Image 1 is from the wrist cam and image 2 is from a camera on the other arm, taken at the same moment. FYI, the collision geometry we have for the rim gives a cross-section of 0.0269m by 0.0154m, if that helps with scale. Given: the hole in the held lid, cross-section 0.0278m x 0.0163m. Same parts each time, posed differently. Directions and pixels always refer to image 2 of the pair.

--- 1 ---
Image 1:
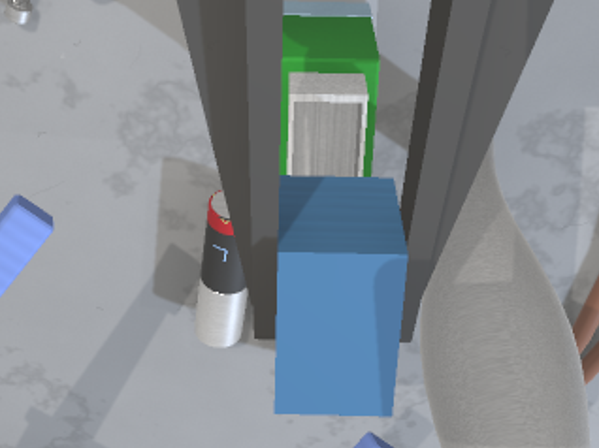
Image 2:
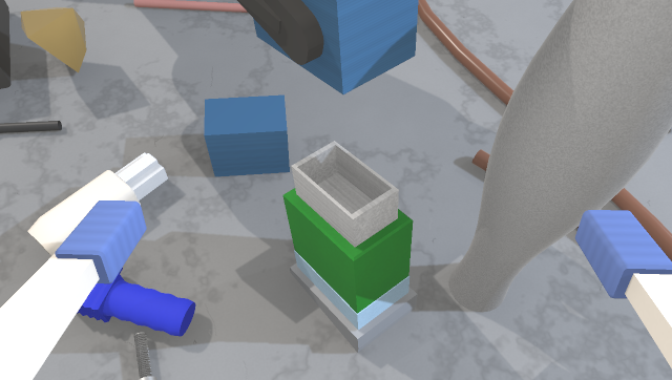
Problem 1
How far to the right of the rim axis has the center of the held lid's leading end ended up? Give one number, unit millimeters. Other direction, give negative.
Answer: 0.0

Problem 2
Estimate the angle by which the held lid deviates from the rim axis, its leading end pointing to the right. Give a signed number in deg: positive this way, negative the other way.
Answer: 0

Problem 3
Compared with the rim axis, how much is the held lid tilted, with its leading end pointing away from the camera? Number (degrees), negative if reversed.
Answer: 0

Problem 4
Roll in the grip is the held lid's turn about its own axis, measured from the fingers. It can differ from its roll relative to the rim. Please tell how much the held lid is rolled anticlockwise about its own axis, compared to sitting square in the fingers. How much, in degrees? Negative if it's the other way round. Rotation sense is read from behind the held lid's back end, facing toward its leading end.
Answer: 0

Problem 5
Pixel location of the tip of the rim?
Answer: (343, 177)

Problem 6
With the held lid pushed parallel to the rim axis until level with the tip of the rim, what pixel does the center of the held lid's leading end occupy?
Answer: (343, 177)

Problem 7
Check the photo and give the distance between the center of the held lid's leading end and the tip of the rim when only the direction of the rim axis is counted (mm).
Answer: 37.5

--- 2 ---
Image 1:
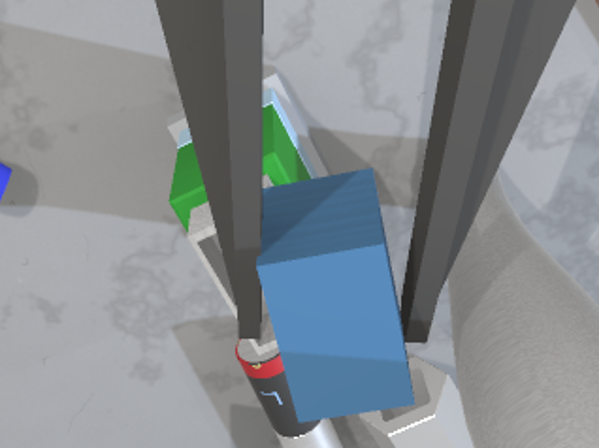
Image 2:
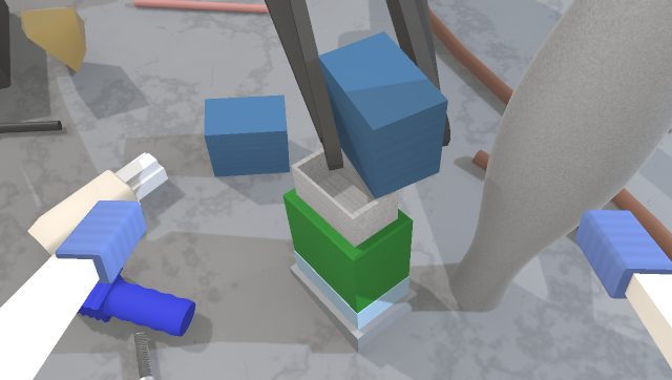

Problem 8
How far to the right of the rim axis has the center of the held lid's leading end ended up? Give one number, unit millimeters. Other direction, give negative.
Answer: 10.4

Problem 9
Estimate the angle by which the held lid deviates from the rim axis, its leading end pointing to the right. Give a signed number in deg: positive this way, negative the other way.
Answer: 1

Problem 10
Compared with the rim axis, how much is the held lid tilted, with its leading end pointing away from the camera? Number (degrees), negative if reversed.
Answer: 5

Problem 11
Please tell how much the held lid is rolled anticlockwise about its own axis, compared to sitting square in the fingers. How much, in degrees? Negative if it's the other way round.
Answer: 13

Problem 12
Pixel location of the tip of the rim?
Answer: (343, 177)

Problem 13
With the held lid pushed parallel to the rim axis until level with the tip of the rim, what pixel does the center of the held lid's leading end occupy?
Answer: (380, 154)

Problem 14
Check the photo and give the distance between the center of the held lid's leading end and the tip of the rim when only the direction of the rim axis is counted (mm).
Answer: 1.7

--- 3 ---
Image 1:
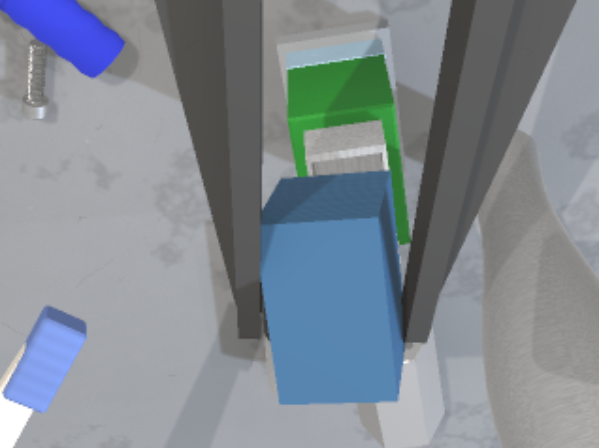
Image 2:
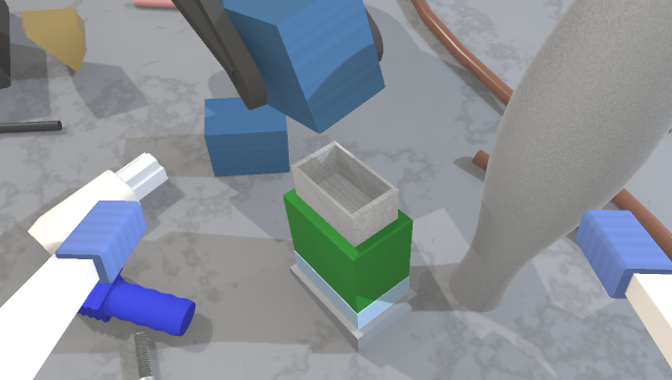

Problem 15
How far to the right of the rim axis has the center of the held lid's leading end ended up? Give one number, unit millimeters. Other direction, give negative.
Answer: -4.8

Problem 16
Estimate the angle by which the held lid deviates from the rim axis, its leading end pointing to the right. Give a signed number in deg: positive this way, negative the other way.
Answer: 13

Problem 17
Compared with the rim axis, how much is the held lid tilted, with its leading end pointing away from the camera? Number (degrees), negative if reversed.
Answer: -5

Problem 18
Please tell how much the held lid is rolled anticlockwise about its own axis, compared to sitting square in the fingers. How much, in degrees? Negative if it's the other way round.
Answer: 9

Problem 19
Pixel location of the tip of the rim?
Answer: (343, 177)

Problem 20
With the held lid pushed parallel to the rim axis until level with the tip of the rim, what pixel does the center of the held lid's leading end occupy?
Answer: (324, 171)

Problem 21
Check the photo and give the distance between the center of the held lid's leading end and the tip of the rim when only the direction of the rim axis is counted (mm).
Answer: 24.7
